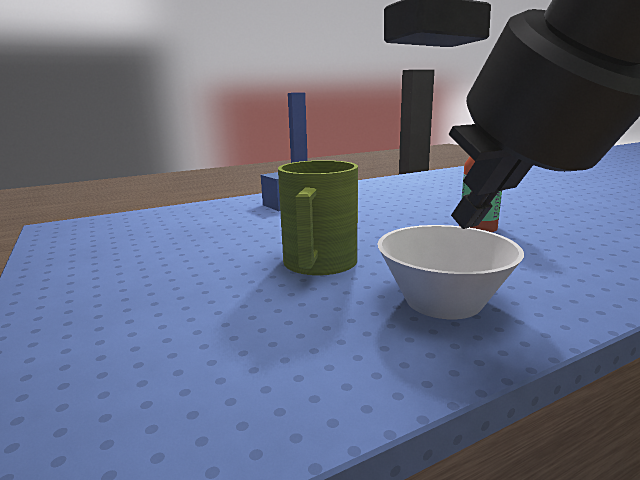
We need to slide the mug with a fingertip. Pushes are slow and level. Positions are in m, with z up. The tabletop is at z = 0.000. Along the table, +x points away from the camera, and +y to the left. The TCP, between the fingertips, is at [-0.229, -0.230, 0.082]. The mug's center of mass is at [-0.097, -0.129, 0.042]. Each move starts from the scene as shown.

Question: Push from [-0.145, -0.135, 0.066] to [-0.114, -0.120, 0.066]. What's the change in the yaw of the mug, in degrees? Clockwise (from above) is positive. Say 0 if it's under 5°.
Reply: 13

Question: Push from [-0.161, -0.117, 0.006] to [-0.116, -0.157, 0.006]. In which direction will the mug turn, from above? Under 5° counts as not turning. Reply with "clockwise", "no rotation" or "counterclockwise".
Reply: counterclockwise
